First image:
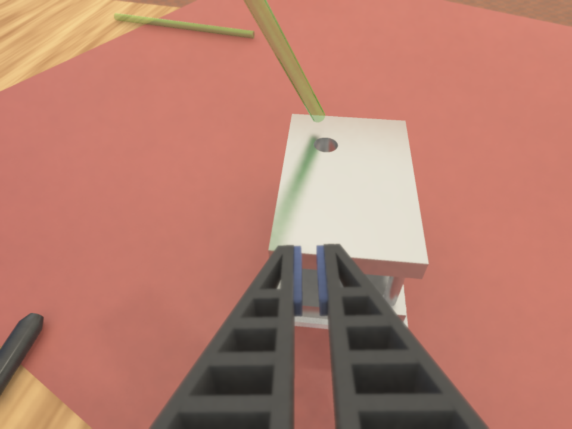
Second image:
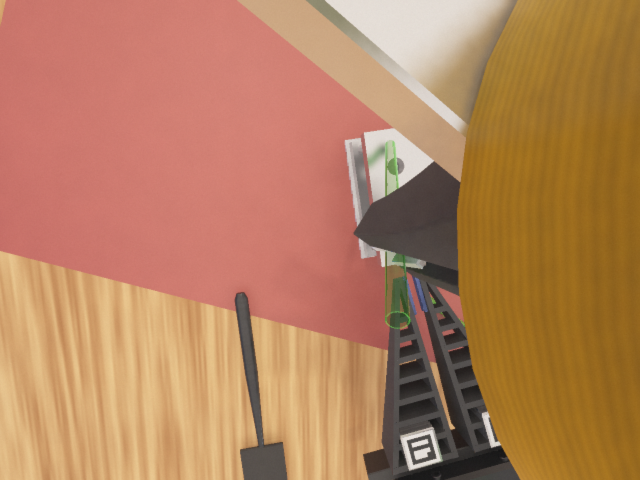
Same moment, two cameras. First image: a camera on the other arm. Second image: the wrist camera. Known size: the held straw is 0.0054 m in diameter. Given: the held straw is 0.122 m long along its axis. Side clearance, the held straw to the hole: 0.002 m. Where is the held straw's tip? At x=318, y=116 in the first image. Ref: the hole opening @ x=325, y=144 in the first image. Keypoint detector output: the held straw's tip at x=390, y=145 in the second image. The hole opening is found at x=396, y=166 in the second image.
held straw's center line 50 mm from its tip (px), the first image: x=267, y=22
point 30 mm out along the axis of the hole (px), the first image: x=332, y=72
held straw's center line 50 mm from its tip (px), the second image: x=391, y=184
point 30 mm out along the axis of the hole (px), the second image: x=419, y=161
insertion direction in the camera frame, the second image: [-0.12, -0.14, 0.98]
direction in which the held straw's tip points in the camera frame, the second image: [0.16, -0.55, 0.82]
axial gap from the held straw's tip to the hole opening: 5.2 mm
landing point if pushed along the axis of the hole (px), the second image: x=386, y=146
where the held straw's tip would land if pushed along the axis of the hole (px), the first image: x=317, y=127

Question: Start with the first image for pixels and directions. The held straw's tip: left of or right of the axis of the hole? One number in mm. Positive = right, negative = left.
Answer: -3.7

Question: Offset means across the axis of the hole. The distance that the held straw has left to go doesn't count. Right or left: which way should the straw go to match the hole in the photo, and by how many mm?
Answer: Right, 3.7 mm

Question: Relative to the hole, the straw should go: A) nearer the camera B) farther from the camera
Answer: A

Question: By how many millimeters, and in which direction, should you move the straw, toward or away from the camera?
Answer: 11.1 mm toward the camera

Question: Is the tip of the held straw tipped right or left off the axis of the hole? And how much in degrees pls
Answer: right, 19 deg

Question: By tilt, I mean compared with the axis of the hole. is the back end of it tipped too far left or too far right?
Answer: left

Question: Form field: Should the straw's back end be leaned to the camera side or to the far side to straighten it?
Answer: The back end should be leaned 24° to the far side.

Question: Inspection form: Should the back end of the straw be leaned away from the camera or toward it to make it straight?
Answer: The back end should be leaned 24° away from the camera.

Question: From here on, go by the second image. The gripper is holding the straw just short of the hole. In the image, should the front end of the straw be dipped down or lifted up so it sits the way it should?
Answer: down
